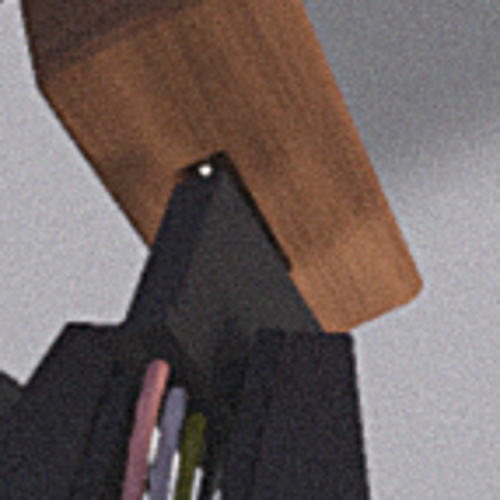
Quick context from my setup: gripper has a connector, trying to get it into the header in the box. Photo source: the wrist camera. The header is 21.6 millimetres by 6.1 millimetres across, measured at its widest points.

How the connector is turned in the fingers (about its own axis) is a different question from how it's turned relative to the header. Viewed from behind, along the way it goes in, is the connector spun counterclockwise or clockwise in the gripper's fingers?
counterclockwise
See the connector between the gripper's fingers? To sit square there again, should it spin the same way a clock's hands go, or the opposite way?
It should spin the same way as a clock's hands, by 23°.
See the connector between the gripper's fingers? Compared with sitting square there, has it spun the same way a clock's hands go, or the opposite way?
It has spun the opposite way to a clock's hands, by 23°.
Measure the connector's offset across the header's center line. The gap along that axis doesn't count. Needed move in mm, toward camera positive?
-3.5 mm
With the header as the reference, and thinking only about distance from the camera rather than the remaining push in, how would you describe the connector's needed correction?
Further from the camera
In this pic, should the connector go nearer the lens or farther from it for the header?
Farther
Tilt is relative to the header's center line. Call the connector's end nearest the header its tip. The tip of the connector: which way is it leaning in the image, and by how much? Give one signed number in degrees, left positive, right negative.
-22°
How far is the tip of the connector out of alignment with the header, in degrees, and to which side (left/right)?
22 degrees, right
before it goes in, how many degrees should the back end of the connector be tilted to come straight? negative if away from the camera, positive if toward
-18°
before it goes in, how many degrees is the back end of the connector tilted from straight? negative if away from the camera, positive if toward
+18°
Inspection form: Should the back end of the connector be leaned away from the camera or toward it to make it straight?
The back end should be leaned 18° away from the camera.
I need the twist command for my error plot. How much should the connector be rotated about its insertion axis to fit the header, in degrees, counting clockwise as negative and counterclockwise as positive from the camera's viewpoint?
-8°
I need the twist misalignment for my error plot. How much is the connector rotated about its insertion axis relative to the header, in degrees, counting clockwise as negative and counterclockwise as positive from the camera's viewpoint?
8°
